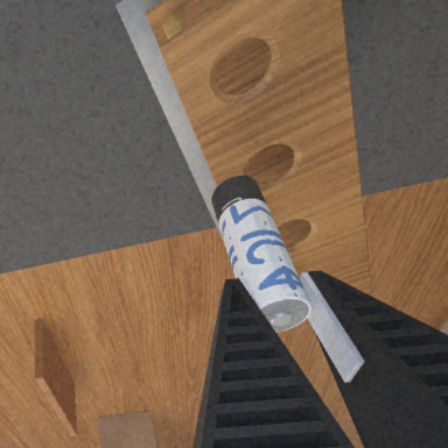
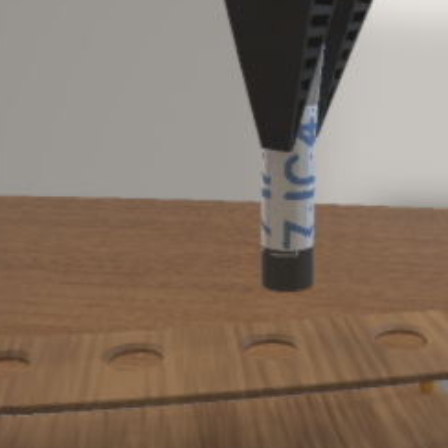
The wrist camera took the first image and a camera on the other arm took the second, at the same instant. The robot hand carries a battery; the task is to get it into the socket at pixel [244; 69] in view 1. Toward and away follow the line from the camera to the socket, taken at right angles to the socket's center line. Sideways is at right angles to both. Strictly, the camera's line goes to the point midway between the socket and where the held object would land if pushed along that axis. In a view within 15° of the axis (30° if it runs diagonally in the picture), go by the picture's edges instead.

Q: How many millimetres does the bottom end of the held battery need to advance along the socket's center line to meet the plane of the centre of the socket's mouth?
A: 12.2 mm
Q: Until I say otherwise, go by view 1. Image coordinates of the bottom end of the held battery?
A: [234, 194]
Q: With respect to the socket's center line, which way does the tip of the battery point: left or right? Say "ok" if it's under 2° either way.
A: ok
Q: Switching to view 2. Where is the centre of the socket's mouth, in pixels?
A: [401, 336]
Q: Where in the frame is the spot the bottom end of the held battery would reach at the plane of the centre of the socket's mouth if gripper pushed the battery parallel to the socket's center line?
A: [288, 325]
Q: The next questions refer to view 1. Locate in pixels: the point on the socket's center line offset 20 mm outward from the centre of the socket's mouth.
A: [266, 105]
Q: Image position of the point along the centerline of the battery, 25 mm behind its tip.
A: [254, 248]
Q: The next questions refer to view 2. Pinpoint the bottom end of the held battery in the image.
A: [287, 285]
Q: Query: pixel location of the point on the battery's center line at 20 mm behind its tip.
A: [287, 214]
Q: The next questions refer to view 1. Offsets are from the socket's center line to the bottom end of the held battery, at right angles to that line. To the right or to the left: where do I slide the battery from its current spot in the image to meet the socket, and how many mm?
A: To the right, 16.7 mm
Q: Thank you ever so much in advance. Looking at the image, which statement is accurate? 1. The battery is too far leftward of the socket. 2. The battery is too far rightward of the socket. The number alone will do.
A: 1
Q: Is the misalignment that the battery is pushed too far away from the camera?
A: Yes
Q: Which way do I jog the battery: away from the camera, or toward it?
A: toward
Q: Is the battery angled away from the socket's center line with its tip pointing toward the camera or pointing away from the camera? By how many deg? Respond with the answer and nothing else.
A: 1° away
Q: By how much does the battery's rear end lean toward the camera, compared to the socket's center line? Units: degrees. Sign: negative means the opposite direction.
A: 1
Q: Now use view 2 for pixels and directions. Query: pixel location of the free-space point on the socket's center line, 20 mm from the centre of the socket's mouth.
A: [403, 267]
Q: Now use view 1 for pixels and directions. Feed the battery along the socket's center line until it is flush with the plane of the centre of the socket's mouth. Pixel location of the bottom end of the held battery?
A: [224, 172]
